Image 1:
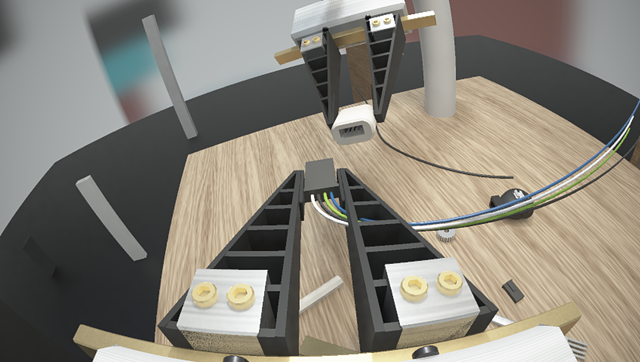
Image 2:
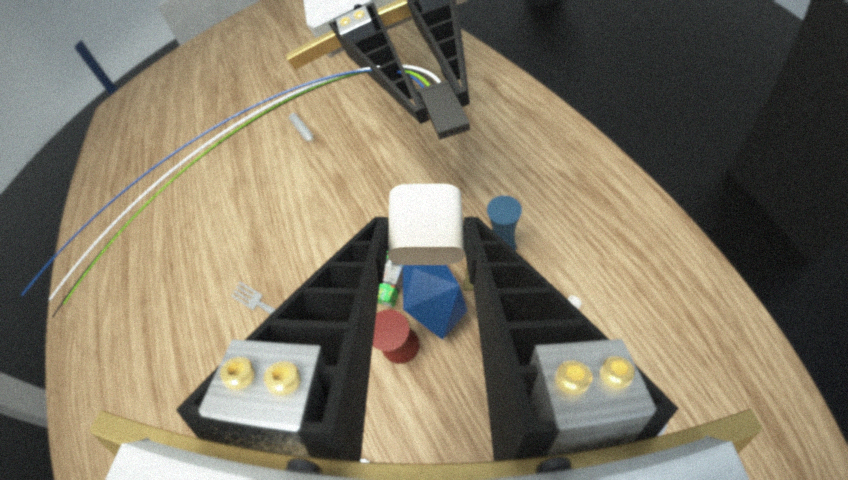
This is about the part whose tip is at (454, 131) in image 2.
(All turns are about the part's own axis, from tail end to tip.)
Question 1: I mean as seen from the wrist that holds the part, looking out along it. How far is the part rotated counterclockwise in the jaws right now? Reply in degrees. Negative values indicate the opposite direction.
7

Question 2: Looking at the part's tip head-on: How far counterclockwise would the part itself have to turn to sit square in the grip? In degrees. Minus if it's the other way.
7

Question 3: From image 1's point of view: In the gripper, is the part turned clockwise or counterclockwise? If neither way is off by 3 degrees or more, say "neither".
Counterclockwise
